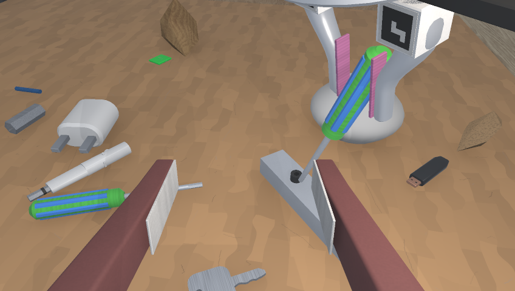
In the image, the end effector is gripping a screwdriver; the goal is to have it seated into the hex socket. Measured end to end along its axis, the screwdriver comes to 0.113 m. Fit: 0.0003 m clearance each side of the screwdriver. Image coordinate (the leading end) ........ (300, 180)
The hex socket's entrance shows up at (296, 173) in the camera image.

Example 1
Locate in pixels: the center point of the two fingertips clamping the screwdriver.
(358, 103)
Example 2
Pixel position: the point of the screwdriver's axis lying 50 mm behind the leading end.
(328, 137)
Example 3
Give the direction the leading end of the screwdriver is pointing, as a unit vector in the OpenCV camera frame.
[-0.21, 0.56, 0.80]
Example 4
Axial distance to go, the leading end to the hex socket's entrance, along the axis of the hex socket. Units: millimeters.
1 mm
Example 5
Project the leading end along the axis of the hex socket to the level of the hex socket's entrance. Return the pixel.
(300, 181)
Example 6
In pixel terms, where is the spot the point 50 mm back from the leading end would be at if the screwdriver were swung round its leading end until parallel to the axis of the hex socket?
(308, 118)
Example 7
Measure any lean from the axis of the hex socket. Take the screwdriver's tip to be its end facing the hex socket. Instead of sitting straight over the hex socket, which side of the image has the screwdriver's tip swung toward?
Left
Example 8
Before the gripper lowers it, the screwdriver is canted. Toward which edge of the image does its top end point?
Right
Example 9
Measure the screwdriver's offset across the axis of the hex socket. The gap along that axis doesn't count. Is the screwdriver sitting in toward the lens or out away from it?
in
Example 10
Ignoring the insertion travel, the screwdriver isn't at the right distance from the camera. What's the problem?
It's too close to the camera.
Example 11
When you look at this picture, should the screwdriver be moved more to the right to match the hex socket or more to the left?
left
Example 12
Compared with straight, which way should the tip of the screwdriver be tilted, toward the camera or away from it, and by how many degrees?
Toward the camera, 14.8°
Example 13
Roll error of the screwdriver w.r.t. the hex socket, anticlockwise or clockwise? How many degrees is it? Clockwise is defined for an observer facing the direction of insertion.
Can't tell exactly from this view: probably between 1.0 deg clockwise and 65.0 deg anticlockwise. I'd look again from closer, or from another side.
